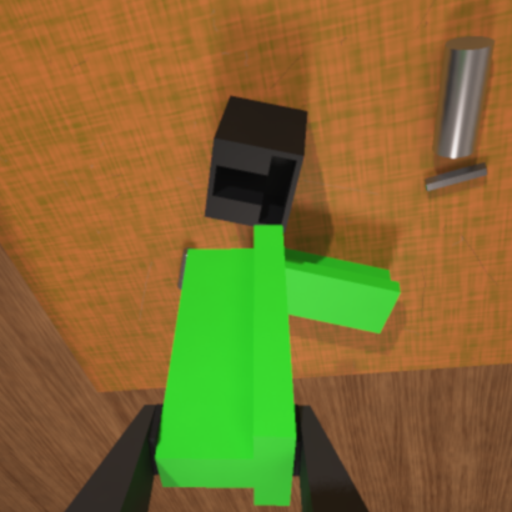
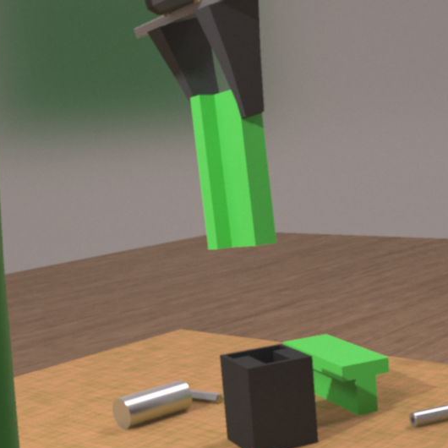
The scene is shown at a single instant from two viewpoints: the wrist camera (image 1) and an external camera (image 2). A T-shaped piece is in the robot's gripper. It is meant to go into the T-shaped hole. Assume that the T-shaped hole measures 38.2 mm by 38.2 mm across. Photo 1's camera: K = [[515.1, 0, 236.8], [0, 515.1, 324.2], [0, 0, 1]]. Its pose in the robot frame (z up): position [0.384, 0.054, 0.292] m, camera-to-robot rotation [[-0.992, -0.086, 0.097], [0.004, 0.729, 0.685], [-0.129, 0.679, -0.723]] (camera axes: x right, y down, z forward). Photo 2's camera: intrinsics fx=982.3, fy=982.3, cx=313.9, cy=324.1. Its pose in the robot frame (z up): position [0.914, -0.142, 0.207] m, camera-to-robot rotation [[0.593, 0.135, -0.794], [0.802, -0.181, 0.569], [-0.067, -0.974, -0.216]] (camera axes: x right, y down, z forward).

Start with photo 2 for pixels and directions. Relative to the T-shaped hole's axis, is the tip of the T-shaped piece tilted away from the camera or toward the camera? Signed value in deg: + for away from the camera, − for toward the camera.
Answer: -6

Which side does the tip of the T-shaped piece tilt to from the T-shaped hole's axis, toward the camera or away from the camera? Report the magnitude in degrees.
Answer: Toward, 6°

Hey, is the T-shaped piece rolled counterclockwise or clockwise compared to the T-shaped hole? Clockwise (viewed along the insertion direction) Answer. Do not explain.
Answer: Counterclockwise

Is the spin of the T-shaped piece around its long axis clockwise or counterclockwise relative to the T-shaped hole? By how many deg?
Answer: Counterclockwise, 10°

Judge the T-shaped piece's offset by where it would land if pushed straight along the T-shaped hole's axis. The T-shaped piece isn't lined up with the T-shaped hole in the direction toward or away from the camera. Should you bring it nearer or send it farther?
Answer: Farther

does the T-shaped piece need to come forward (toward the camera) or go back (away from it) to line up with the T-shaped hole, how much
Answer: back, 1.3 mm

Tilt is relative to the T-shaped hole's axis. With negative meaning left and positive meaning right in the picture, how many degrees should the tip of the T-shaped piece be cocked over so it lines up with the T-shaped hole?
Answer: -2°
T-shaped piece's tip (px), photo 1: (235, 264)
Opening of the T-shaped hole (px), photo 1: (251, 188)
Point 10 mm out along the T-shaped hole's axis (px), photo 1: (249, 198)
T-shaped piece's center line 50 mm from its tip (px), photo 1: (230, 358)
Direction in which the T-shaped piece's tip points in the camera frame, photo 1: [0.03, -0.70, 0.71]
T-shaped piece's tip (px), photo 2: (249, 245)
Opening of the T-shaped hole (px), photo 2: (265, 355)
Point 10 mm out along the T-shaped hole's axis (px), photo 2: (264, 340)
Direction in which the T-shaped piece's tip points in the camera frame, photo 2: [0.11, 0.99, 0.12]
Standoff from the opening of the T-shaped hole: 70.3 mm
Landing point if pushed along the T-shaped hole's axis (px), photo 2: (258, 356)
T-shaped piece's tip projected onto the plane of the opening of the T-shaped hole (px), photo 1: (253, 180)
